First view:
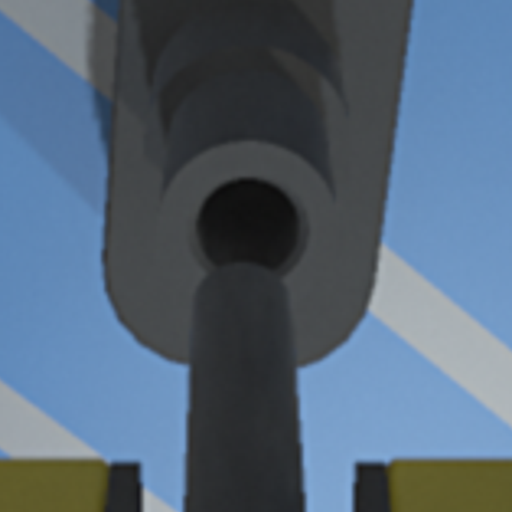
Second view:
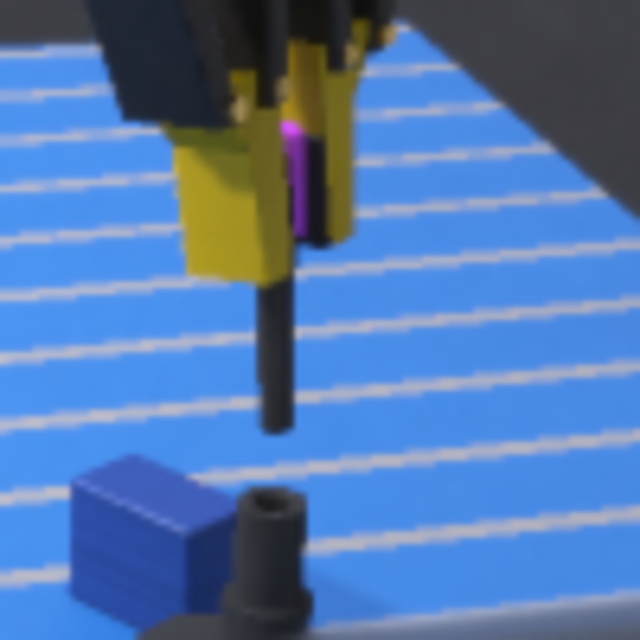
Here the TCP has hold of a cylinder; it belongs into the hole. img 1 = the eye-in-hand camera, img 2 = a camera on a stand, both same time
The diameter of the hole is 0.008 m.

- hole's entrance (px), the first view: (248, 230)
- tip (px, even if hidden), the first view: (241, 306)
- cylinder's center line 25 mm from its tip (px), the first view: (244, 489)
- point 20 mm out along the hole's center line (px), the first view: (248, 331)
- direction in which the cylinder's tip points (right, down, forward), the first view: [-0.01, -0.51, 0.86]
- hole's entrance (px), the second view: (272, 501)
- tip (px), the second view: (276, 428)
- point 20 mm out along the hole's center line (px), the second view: (277, 406)
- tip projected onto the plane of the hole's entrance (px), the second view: (272, 500)
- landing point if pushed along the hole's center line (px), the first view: (242, 232)
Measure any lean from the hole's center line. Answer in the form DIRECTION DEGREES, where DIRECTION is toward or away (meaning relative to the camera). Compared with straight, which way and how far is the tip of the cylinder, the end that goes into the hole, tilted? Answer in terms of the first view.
toward 3
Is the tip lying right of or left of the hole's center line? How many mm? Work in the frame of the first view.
left, 0.4 mm
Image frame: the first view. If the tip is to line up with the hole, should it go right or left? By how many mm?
right, 0.4 mm
